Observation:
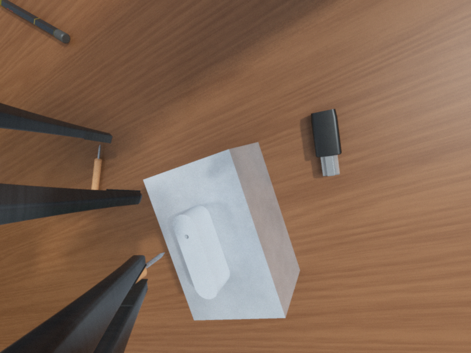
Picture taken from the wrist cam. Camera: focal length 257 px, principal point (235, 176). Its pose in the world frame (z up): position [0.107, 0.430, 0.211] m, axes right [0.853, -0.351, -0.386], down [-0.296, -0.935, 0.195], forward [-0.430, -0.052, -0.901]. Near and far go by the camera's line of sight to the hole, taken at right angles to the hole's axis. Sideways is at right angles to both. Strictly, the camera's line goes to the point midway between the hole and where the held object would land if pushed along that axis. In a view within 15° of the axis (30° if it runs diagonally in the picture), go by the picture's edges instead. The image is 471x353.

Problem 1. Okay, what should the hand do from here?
It's lined up and straight, so push it straight in.

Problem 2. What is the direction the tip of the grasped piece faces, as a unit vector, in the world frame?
[0.00, 0.00, -1.00]

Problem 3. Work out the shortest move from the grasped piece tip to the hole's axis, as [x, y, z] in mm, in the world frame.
[0.1, 0.0, 0.0]
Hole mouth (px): (186, 236)
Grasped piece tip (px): (164, 252)
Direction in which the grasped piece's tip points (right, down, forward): [0.39, -0.20, 0.90]
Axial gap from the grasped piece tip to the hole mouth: 22.2 mm
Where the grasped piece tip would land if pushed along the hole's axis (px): (186, 236)
